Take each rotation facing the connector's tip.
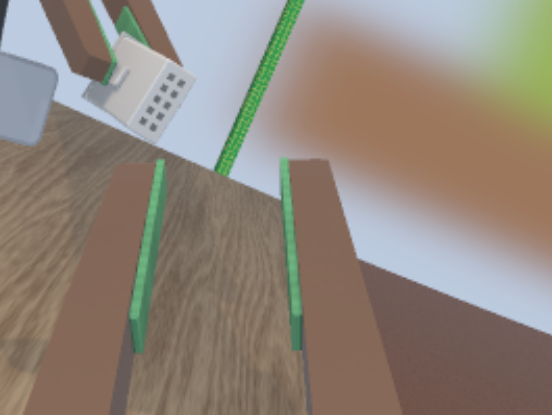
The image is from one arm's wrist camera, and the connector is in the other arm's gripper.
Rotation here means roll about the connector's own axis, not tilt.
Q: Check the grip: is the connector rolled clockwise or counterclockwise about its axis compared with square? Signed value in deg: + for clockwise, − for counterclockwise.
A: 13
